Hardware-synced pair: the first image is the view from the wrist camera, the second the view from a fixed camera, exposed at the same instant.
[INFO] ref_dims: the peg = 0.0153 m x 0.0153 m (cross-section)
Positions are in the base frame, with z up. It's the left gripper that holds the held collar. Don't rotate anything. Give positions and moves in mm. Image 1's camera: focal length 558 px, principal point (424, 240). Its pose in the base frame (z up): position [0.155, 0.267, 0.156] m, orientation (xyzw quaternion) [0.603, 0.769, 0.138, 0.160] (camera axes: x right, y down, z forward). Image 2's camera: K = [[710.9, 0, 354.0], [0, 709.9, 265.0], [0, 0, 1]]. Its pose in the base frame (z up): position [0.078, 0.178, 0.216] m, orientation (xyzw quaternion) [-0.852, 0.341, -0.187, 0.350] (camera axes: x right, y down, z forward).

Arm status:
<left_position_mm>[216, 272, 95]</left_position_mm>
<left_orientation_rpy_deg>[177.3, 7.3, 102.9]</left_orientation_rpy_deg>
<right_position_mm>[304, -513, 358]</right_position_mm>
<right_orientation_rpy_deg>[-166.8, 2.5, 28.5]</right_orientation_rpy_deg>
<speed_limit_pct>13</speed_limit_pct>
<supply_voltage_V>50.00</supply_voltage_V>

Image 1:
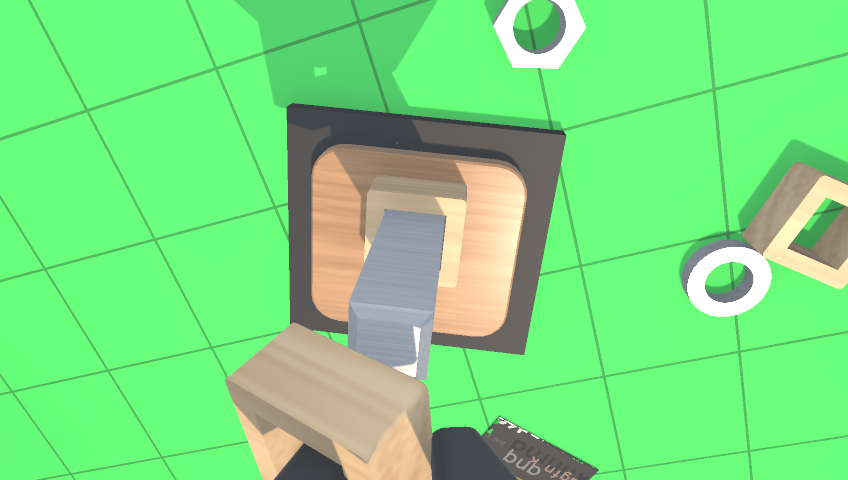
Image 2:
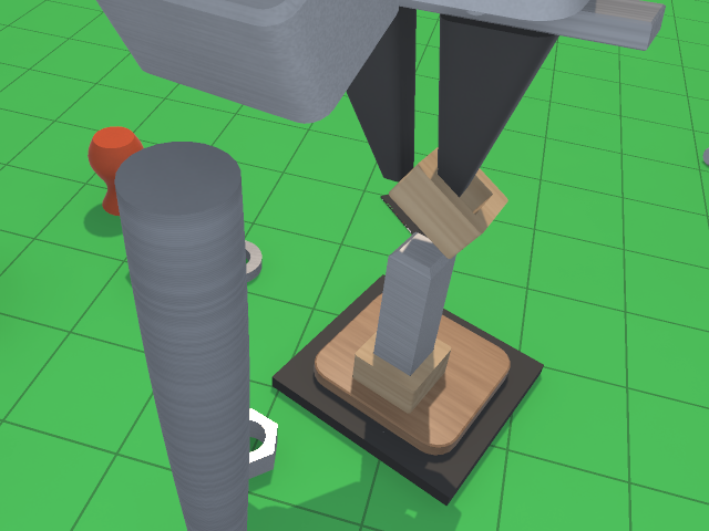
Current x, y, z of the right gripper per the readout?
[304, -513, 358]
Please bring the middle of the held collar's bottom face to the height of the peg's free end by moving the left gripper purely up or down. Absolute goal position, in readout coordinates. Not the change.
[216, 272, 79]
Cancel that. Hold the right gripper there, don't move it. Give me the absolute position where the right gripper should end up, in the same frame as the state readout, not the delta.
[304, -513, 358]
